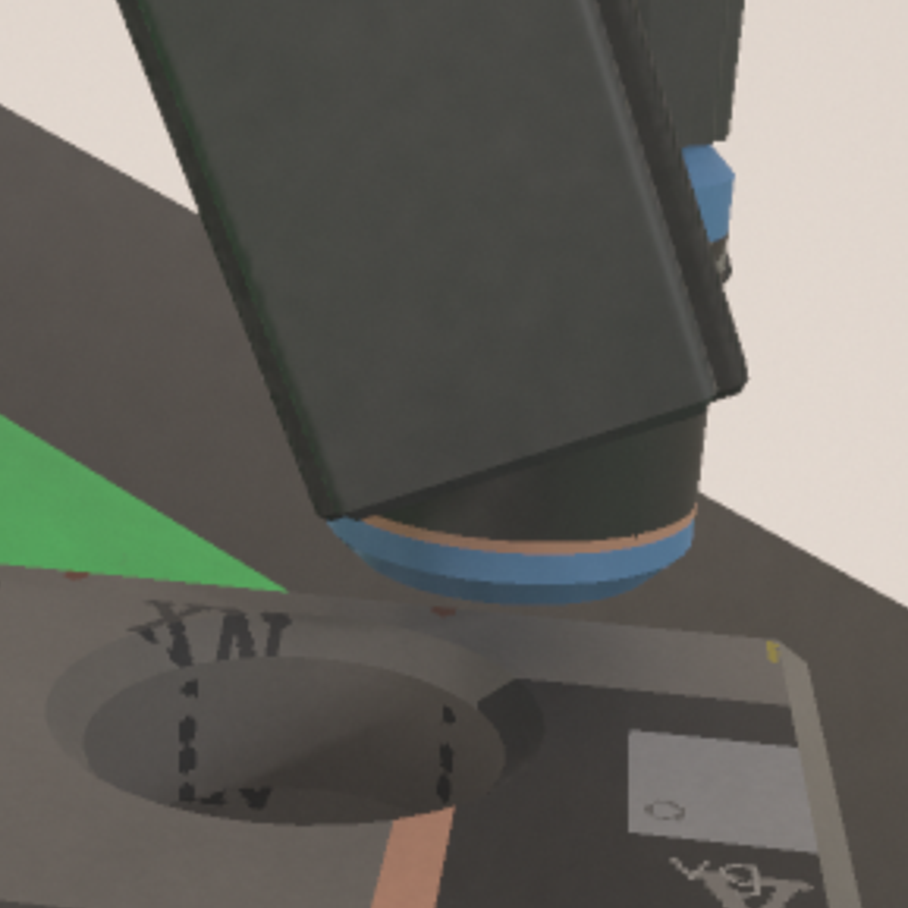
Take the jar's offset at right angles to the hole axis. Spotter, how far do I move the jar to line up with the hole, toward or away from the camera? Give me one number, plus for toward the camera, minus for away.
+14 mm
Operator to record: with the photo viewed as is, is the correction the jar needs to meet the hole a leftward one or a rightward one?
Leftward
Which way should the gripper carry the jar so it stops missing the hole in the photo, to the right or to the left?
It should carry it to the left.
